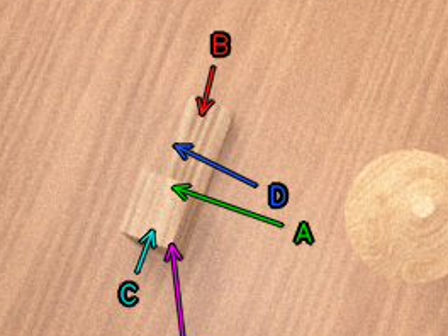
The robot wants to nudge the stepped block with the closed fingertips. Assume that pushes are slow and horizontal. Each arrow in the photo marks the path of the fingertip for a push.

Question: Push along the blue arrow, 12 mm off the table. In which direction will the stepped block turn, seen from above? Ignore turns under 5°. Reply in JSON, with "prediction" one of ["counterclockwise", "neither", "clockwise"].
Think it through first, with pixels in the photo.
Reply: The push goes from (255, 185) to (175, 146).
In the photo, it goes mostly left.
The center of mass is at (173, 197). Projected to the push's height, it's at (176, 201).
The push's line passes above the center of mass.
Pushing left, above the center of mass, turns it counterclockwise.
Answer: {"prediction": "counterclockwise"}
